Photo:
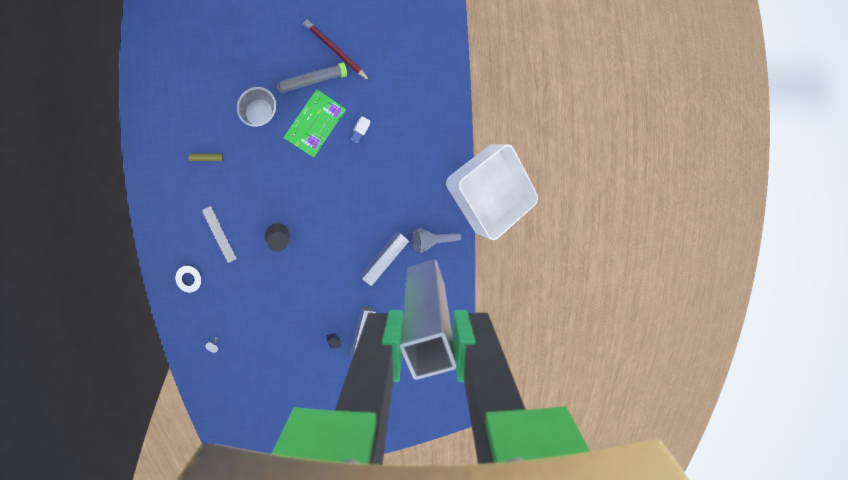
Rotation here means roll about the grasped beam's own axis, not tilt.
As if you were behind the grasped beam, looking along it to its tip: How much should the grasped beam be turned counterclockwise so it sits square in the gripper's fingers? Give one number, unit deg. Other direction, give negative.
-18
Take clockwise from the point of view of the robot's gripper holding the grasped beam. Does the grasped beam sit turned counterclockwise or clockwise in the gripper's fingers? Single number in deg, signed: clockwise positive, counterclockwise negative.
-18
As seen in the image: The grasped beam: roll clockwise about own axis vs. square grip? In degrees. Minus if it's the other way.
-18
